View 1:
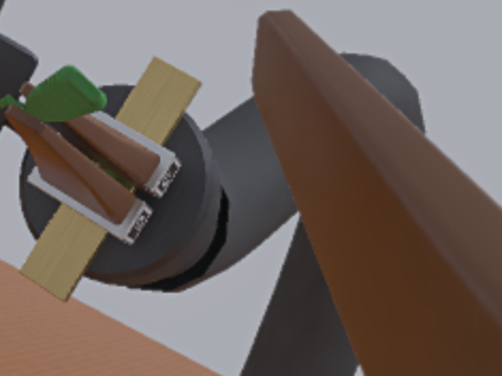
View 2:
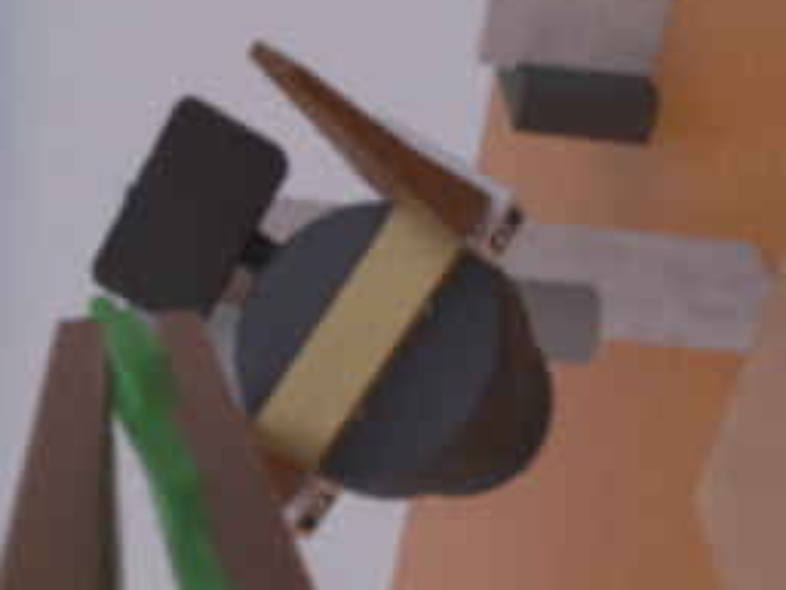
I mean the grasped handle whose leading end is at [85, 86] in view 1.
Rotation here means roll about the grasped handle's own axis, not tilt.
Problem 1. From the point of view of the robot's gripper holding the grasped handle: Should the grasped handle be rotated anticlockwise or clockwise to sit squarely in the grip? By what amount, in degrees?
10.4 deg clockwise
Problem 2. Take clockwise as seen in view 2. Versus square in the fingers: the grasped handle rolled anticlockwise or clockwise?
anticlockwise
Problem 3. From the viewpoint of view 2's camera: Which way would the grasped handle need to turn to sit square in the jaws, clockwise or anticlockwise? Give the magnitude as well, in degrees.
10.4 deg clockwise
